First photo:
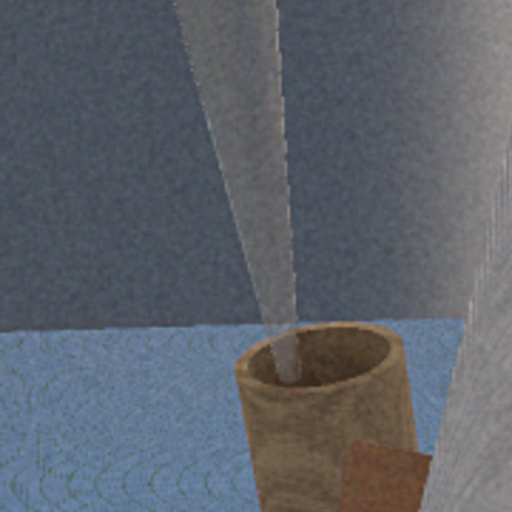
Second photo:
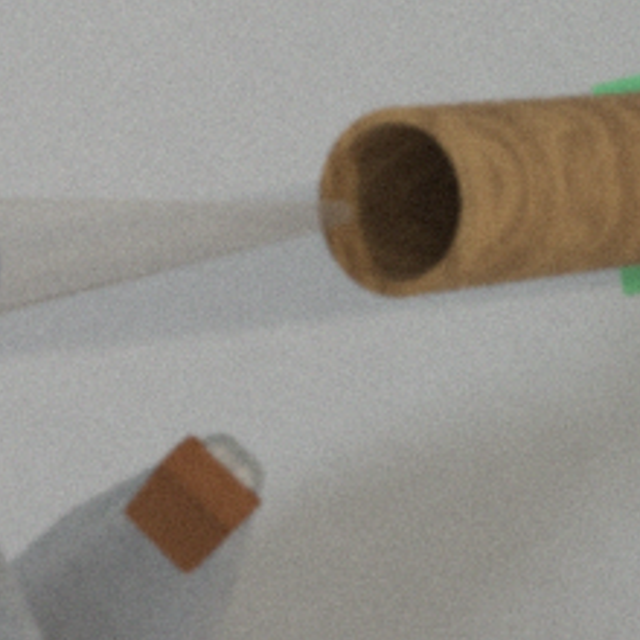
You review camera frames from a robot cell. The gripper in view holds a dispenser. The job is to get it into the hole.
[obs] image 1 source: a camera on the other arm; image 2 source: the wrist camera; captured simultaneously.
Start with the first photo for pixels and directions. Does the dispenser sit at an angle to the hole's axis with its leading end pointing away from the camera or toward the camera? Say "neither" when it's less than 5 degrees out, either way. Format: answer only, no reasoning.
neither
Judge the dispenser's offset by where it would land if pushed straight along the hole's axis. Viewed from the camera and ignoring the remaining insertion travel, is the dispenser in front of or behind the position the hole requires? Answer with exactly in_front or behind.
in_front
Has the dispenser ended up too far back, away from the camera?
No
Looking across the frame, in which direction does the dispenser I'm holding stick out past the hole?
To the left.
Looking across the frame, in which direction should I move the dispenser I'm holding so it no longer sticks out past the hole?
To the right.
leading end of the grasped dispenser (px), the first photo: (290, 377)
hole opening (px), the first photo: (319, 356)
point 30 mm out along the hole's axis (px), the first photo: (275, 92)
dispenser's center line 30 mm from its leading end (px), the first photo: (244, 110)
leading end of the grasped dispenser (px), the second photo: (344, 213)
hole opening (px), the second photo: (392, 203)
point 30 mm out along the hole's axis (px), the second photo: (161, 226)
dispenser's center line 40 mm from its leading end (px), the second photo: (28, 252)
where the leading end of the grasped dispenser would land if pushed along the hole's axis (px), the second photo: (345, 213)
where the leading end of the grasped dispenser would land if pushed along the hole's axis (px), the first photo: (290, 379)
